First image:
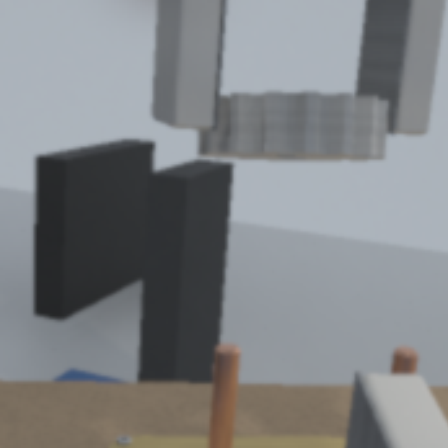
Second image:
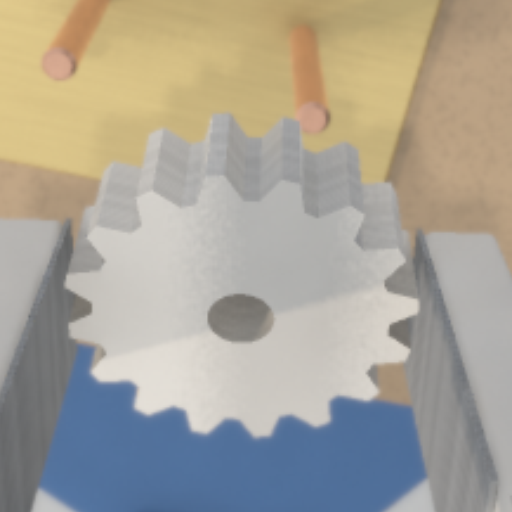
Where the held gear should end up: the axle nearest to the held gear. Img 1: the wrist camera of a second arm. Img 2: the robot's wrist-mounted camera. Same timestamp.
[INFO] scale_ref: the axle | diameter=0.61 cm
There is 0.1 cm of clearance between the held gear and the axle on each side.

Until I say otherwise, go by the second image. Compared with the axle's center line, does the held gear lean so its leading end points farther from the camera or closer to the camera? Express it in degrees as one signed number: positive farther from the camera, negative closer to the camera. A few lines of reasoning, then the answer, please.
If it were straight, the held gear would be seen about 30° from end-on
It's seen about 41° from end-on
Its back end leans 41 - 30 = 11° farther from the camera, so its leading end points closer to the camera
Answer: -11
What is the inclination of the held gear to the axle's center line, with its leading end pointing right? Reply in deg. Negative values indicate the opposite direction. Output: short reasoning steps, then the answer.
Leading end at (244,250)
10 mm back along its center line: (241,304)
If it were straight, that would be at (243,291)
The difference has a component of 2.7 px left
At about 8.16 px/mm, that's 2.7 / 8.16 = 0.3 mm
Its back end leans asin(0.3 / 10) = 2° that way, so its leading end points right
Answer: +2
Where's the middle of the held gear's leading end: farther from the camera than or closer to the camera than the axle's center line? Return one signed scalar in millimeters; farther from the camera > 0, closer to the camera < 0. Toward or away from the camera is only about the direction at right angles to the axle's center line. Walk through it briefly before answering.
The second image: leading end at (244,250), axle at (313,120)
The first image: leading end at (290,157), axle at (228,346)
Let g be the gap along the axis, d the offset away from the second image's camera, and s the offset to the right in the second image
s ≈ -11.1 mm
In the second image it looks 15.8 mm out along the axis: 0.39 g + 0.92 d + 0.08 s = 15.8
In the first image it looks 44.9 mm out along the axis: 0.94 g + 0.31 d - 0.16 s = 44.9
Solving: g = 46.4 mm, d = -1.5 mm
Answer: -1.5
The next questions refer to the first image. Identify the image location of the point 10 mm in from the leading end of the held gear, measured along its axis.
(291,113)
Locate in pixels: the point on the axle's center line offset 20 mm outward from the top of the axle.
(234,267)
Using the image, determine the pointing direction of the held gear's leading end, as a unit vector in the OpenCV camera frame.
[-0.02, 1.00, 0.10]
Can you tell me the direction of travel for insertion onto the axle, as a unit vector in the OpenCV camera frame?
[-0.06, 0.96, 0.27]
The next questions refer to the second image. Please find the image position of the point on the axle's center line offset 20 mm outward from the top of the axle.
(319,169)
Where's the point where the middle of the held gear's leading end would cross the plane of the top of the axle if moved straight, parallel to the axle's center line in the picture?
(249,114)
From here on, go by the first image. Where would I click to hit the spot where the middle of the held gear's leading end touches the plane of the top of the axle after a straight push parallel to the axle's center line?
(272,345)
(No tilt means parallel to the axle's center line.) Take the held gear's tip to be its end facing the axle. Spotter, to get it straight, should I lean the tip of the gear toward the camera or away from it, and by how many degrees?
Away from the camera, 10°
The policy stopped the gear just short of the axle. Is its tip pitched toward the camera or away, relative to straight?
Its tip is pitched toward the camera.
